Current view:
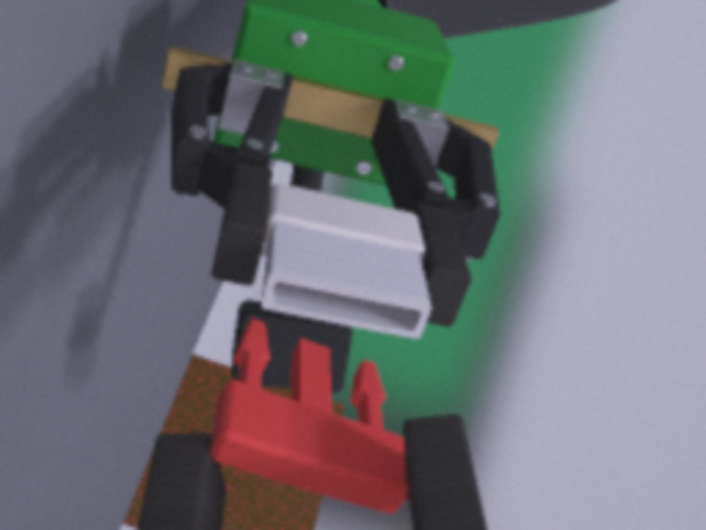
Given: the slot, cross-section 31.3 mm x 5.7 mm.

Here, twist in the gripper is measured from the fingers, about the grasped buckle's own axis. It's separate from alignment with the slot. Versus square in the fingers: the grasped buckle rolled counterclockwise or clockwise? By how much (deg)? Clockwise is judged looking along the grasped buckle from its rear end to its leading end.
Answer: 30° clockwise
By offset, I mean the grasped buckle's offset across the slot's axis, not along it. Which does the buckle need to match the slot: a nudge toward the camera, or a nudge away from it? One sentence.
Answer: It needs a nudge toward the camera.
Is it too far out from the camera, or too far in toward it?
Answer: Too far out from the camera, 4 mm.
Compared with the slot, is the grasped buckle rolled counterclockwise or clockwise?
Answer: Clockwise
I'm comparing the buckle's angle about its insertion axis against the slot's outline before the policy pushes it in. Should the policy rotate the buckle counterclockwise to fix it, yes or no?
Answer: Yes.
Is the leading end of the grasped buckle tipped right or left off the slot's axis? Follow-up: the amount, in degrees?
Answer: 0°
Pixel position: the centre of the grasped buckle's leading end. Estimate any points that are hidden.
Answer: [310, 350]
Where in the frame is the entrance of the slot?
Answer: [346, 307]
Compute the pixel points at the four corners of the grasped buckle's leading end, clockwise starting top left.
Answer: [251, 318], [376, 363], [366, 379], [242, 335]
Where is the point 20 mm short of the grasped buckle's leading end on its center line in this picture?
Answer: [311, 416]
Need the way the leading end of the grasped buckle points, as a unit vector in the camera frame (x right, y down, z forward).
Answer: [-0.08, -0.39, 0.92]
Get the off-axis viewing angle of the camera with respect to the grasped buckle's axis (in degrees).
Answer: 37
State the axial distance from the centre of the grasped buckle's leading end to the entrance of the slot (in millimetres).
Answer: 9
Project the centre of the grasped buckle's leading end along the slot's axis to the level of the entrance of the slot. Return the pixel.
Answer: [310, 322]
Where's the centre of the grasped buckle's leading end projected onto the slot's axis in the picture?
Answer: [348, 334]
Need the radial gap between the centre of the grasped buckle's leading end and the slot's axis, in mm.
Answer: 8
